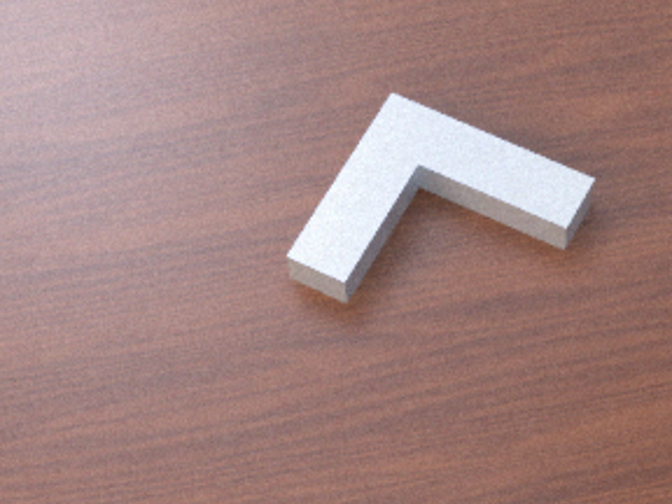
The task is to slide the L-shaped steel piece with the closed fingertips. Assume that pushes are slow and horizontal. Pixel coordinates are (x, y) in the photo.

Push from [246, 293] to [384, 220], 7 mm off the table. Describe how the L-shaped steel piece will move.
It slides along with almost no turn.
